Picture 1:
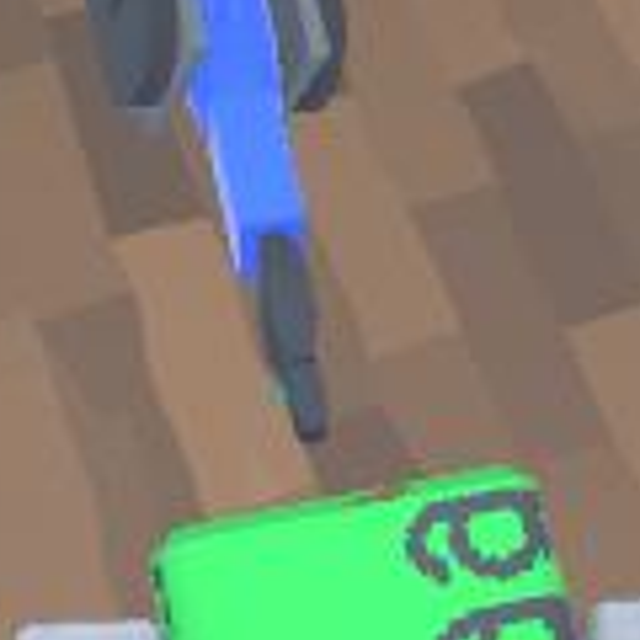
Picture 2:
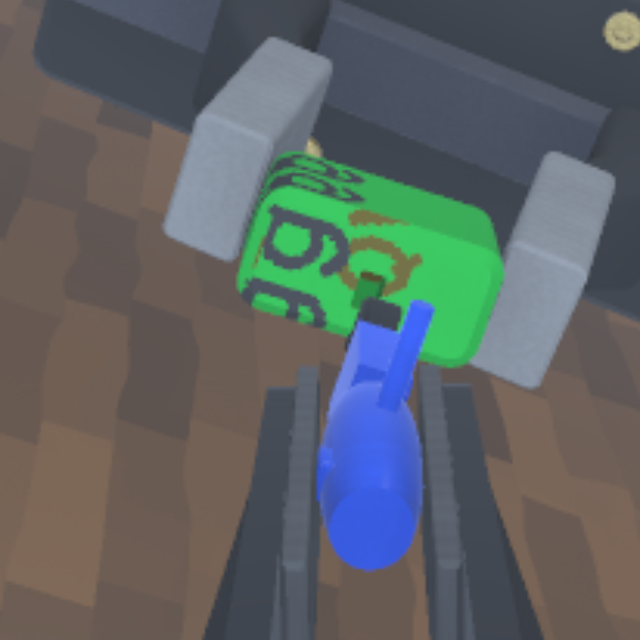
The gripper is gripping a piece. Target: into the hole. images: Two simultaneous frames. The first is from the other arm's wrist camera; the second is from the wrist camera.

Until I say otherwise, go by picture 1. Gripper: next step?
It's lined up and straight, so guide it straight in.

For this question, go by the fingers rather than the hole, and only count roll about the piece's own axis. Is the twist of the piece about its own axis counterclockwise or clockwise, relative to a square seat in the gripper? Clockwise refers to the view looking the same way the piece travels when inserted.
clockwise
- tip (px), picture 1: (314, 435)
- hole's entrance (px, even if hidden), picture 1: (336, 527)
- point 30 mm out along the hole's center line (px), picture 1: (251, 162)
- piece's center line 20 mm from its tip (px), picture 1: (259, 196)
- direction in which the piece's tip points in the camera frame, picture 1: [0.24, 0.89, -0.40]
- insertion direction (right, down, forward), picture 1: [0.24, 0.89, -0.40]
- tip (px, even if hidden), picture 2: (368, 316)
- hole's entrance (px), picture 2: (368, 292)
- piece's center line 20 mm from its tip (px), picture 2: (369, 389)
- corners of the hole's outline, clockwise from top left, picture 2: (362, 269), (387, 277), (375, 314), (349, 306)
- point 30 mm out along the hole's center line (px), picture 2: (370, 399)
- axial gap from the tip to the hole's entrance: 7 mm
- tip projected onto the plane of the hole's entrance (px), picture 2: (368, 293)
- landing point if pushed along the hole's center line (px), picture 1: (336, 528)
